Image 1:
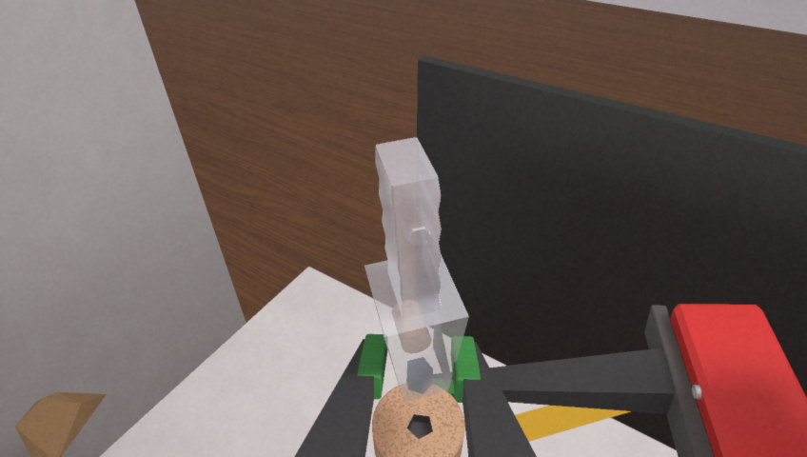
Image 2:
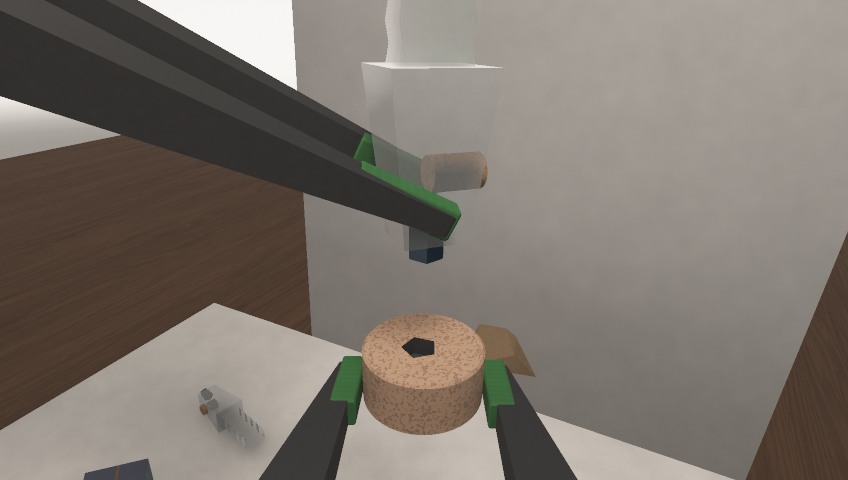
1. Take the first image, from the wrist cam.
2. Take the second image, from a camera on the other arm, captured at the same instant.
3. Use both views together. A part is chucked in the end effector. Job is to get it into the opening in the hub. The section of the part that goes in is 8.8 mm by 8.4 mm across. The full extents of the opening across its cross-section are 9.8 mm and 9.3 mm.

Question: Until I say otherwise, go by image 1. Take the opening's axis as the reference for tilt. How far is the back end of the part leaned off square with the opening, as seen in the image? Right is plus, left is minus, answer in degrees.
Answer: -3°
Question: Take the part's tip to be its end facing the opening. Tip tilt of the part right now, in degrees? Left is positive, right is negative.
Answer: -3°
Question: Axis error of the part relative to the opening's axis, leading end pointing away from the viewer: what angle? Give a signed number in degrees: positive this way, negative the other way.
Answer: 0
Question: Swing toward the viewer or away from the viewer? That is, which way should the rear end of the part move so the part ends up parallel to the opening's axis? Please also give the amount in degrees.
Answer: 0°
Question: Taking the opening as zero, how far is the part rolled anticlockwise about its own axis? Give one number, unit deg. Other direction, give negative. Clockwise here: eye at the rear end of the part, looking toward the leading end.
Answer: 23
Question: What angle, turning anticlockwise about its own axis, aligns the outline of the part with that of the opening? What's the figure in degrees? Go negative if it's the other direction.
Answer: -23
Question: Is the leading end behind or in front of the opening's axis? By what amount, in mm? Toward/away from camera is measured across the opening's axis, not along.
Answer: 1.2 mm behind
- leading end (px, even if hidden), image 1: [419, 382]
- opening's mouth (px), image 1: [420, 425]
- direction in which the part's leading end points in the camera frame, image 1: [0.06, 0.75, 0.66]
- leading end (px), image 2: [425, 257]
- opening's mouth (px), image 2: [419, 347]
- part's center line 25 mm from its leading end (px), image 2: [427, 161]
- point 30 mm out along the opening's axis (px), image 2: [421, 250]
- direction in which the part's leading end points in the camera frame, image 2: [-0.02, 0.93, 0.37]
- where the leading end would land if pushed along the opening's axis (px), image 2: [423, 345]
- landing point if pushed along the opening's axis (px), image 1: [418, 422]
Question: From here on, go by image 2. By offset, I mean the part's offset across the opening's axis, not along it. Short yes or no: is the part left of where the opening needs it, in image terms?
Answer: No
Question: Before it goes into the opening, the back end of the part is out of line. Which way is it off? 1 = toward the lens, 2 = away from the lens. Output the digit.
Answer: 2
